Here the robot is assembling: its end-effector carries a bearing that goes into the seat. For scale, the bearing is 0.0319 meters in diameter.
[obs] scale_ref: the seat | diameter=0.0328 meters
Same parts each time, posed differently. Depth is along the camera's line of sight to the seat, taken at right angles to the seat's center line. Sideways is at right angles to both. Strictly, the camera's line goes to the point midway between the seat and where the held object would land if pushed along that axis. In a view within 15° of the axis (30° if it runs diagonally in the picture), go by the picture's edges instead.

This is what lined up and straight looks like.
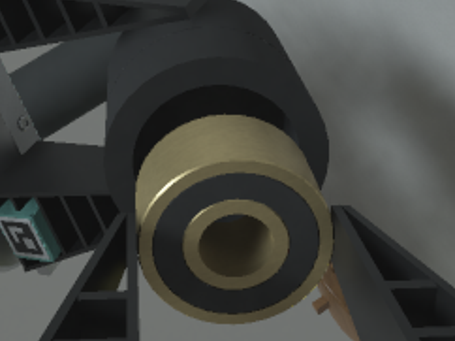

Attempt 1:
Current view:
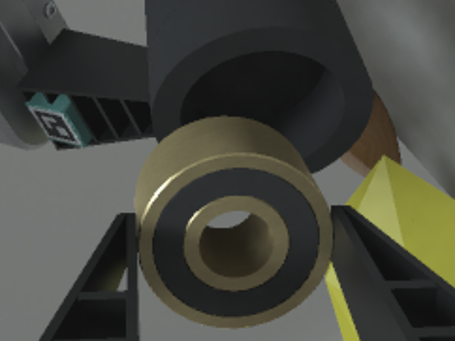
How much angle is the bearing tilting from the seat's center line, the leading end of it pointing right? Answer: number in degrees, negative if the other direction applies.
-5

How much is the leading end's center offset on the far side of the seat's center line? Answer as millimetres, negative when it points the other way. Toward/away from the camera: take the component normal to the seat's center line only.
+0.4

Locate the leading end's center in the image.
[222, 198]

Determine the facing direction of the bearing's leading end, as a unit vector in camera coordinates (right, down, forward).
[-0.02, -0.25, 0.97]

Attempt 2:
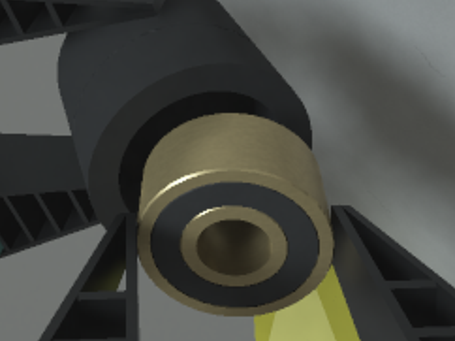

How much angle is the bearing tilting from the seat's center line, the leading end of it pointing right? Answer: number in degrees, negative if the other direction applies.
+18

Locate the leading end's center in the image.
[231, 187]

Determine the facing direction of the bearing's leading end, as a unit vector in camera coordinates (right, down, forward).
[0.10, -0.44, 0.89]

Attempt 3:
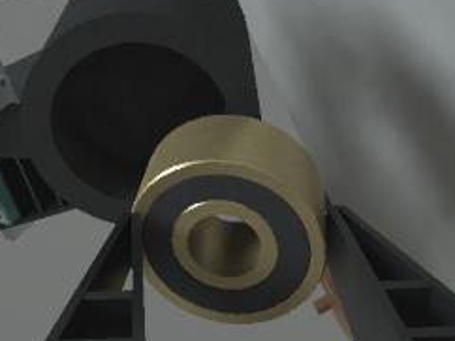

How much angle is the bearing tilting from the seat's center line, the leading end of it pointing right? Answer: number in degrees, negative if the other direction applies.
+7

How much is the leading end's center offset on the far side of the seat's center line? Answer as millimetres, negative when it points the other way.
+10.4

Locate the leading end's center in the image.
[232, 193]

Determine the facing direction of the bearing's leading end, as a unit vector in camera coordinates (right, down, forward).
[0.23, -0.35, 0.91]

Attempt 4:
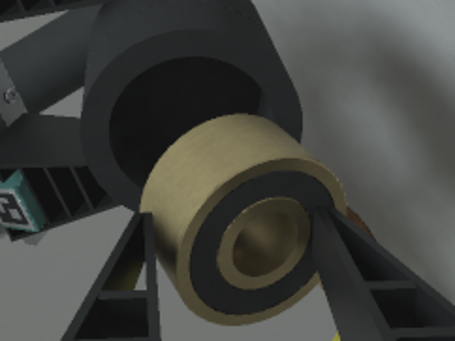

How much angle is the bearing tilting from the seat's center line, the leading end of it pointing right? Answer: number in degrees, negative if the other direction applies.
-20

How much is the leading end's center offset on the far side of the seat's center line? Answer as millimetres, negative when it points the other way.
+4.5

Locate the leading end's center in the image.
[222, 194]

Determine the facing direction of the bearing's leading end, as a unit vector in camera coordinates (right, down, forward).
[-0.35, -0.31, 0.88]
